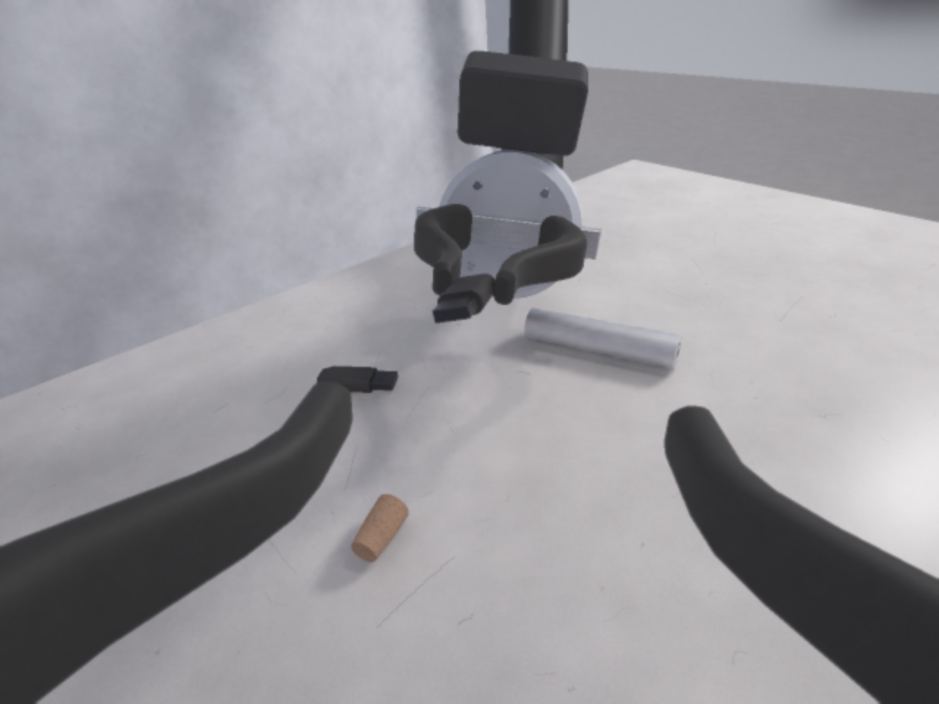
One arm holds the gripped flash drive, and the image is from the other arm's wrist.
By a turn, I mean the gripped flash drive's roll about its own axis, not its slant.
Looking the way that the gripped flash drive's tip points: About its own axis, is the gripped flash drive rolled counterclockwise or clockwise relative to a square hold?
Clockwise

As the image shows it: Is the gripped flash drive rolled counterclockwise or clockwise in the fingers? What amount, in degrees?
17° counterclockwise

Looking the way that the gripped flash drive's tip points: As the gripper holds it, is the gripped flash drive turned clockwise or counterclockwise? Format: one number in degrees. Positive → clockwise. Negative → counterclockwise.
17

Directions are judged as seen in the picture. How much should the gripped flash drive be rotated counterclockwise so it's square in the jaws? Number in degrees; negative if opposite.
-17
